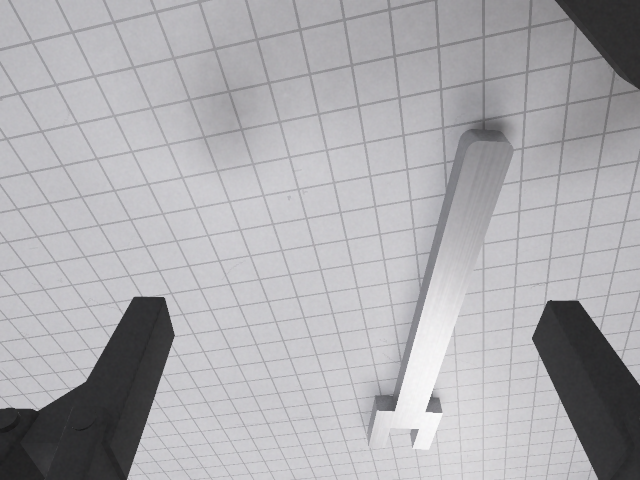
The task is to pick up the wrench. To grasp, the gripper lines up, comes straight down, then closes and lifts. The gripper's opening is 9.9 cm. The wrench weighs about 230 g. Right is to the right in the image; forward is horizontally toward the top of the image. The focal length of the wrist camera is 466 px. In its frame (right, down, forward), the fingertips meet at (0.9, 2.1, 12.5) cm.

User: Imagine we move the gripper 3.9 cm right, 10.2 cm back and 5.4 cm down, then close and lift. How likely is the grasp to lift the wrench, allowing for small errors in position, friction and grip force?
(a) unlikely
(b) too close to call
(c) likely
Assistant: c
